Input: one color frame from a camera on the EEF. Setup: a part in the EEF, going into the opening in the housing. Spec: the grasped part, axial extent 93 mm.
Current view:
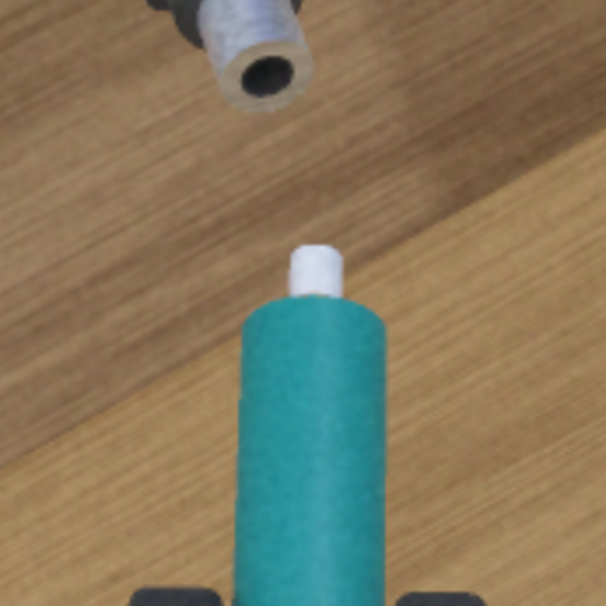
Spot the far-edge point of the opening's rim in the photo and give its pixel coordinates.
(274, 94)
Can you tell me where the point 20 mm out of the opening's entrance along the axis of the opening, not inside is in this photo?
(341, 275)
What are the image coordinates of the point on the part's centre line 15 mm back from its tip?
(311, 450)
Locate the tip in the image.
(315, 257)
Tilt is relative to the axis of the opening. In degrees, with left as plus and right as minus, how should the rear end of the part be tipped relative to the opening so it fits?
-18.1°
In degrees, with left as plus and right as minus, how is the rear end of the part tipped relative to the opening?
+18.1°
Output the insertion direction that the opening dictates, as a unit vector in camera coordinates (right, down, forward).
[-0.26, -0.78, 0.57]
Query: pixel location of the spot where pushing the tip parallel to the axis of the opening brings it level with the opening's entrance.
(248, 73)
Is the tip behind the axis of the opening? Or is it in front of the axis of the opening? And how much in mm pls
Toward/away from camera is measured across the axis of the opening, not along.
1 mm in front
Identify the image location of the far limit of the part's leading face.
(321, 271)
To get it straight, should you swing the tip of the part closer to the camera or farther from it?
farther
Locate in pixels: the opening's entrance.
(267, 76)
